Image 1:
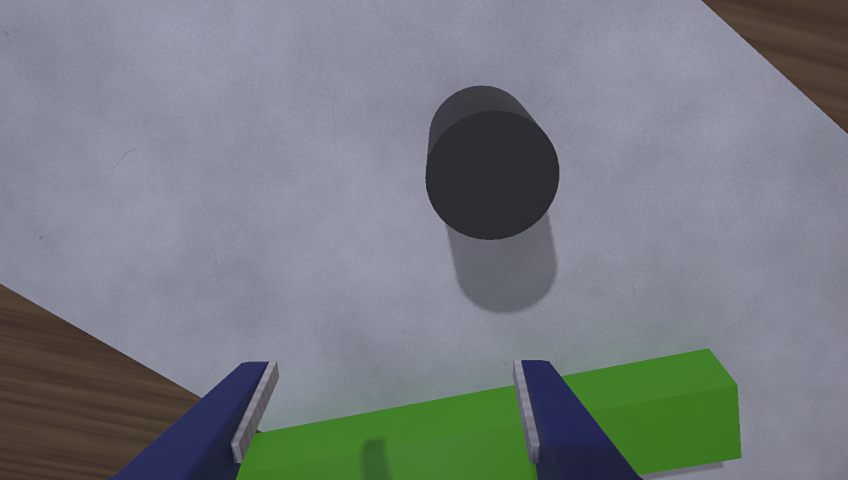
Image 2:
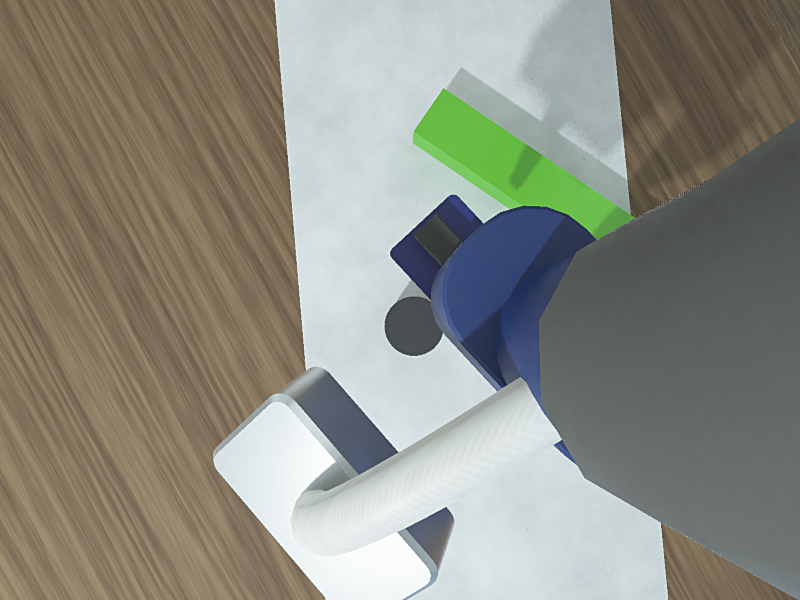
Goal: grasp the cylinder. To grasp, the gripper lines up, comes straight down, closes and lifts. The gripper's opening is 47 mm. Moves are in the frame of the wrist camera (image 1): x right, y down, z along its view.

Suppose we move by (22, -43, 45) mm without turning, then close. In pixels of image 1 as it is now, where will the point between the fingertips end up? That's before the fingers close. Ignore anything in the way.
(482, 176)

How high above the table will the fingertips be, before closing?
33 mm

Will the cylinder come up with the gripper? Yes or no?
Yes
